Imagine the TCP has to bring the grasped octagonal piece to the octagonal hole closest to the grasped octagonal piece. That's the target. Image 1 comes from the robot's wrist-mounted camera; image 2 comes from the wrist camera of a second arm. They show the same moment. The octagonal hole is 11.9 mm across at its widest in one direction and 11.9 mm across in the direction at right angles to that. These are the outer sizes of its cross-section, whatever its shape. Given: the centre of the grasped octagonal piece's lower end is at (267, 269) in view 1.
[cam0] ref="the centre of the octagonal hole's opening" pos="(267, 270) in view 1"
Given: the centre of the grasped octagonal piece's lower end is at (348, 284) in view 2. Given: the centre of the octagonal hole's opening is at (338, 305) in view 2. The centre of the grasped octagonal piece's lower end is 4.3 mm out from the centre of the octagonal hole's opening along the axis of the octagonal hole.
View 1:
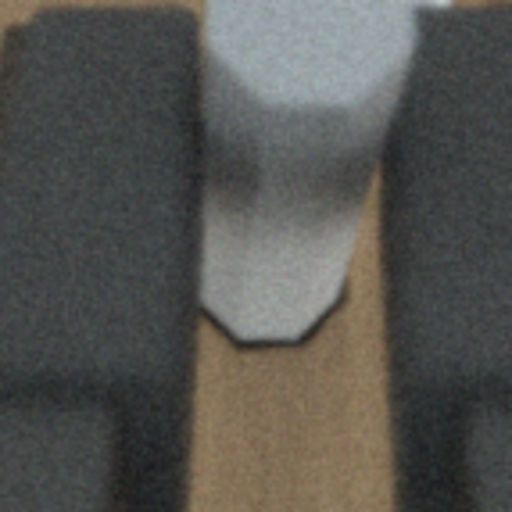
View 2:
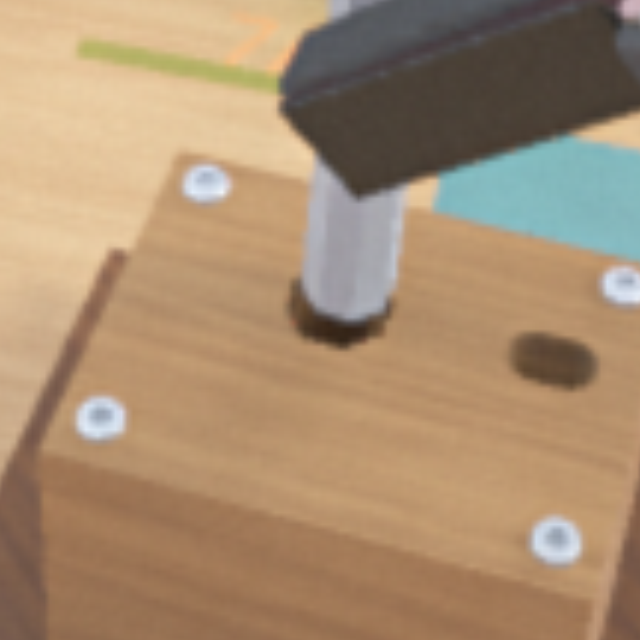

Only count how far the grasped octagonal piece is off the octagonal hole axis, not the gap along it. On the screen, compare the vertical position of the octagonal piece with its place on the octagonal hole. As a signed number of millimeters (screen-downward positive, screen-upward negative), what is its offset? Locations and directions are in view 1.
+1 mm
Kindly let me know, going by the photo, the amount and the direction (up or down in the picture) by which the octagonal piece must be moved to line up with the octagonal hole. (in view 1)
Up, 1 mm
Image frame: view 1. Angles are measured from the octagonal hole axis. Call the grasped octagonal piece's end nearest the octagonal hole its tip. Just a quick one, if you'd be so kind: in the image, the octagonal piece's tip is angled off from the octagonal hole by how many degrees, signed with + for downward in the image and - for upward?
-1.8°
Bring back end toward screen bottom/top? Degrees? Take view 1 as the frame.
Toward screen top, 1.8°
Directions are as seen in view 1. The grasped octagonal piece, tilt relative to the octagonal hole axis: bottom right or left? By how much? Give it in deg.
1.3° left
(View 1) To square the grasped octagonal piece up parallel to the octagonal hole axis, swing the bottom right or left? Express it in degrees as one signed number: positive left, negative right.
-1.3
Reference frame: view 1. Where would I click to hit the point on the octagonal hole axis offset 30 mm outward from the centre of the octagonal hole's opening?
(272, 162)
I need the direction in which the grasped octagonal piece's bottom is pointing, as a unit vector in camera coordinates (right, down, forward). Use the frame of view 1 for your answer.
[-0.04, 0.31, 0.95]
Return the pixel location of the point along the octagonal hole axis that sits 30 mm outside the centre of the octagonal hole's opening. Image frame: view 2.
(349, 130)
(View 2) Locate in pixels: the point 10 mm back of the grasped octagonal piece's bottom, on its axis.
(354, 227)
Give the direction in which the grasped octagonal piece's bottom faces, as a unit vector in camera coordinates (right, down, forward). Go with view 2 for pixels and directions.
[-0.06, 0.78, 0.62]
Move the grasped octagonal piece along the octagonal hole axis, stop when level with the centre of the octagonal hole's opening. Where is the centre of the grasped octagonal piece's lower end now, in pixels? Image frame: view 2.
(346, 308)
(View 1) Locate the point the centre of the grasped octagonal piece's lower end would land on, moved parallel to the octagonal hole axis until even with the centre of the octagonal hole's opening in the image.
(266, 282)
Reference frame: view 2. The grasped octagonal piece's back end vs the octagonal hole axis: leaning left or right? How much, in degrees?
2.0° right
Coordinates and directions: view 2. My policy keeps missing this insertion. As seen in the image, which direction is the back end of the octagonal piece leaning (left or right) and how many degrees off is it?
Right, 2.0 degrees
